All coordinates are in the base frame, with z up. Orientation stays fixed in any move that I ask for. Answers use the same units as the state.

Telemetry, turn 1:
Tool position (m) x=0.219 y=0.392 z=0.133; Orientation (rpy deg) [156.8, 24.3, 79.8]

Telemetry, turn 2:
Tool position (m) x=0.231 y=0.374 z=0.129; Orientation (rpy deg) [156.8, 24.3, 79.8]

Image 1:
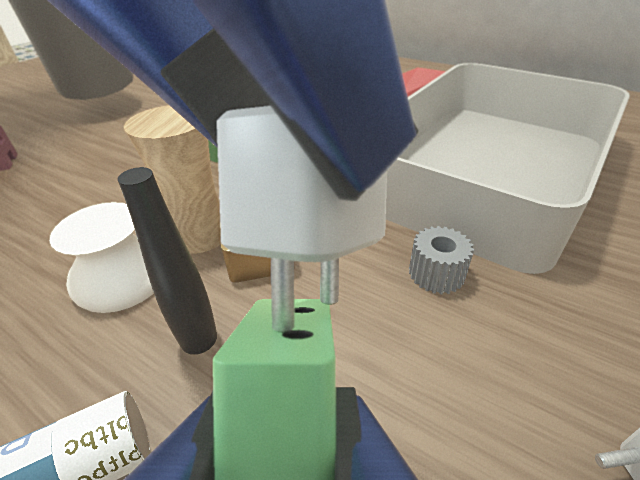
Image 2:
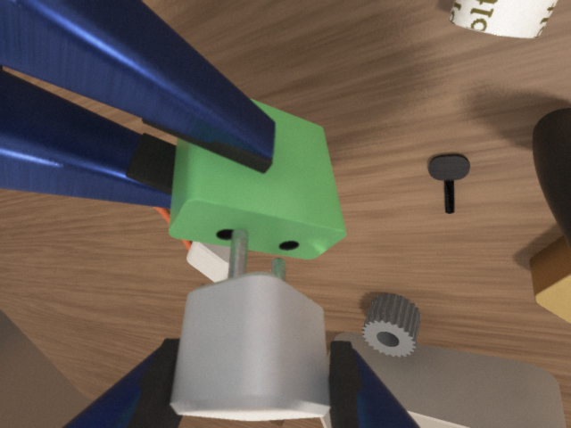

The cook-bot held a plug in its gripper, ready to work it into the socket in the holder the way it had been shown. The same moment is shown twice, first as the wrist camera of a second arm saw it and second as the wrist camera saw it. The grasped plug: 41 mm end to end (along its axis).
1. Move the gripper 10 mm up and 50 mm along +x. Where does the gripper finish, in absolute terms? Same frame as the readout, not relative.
x=0.281 y=0.374 z=0.139
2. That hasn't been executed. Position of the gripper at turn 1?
x=0.219 y=0.392 z=0.133
